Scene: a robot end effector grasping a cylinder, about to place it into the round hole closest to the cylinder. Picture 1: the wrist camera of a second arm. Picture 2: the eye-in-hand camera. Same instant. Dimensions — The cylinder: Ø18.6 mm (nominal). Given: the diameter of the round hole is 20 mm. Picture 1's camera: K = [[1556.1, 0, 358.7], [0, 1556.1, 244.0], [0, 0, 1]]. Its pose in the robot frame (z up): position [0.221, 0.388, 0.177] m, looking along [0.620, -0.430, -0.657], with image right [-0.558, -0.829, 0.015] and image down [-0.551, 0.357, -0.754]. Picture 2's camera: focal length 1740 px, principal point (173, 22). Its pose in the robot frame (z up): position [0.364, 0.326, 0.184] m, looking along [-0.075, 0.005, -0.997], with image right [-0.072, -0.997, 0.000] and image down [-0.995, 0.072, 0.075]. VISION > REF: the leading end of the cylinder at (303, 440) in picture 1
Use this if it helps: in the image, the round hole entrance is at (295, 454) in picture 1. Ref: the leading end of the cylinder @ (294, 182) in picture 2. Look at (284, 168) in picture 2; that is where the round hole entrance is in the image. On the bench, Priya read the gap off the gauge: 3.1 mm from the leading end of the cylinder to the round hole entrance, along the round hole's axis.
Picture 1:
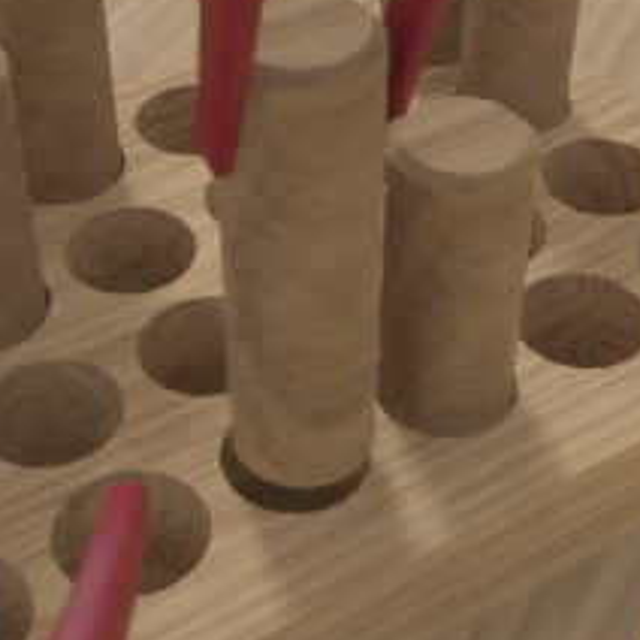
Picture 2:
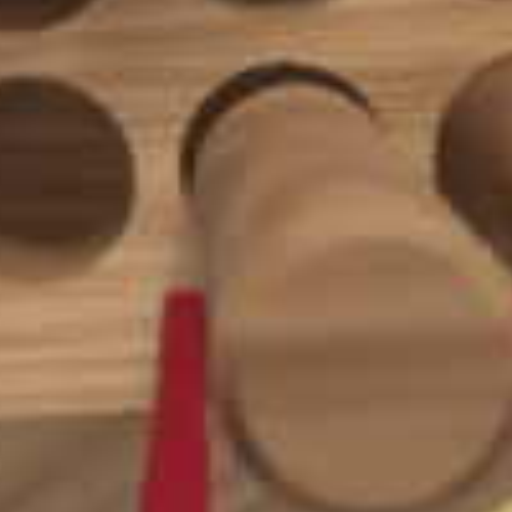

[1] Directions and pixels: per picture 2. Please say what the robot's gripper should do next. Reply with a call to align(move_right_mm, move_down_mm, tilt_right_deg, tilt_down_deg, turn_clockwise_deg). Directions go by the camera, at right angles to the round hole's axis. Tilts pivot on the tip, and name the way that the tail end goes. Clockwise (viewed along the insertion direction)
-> align(-0.7, -0.8, 0, 0, 0)
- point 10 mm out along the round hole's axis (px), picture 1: (295, 401)
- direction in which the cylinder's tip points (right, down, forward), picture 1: [-0.02, 0.75, 0.66]
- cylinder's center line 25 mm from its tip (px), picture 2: (317, 236)
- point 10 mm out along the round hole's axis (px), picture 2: (292, 186)
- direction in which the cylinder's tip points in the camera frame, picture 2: [0.00, -0.07, 1.00]
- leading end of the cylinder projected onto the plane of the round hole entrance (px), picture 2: (292, 177)
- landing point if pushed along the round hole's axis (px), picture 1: (303, 456)

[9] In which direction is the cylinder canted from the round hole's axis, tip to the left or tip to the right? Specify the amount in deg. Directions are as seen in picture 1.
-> 0 degrees
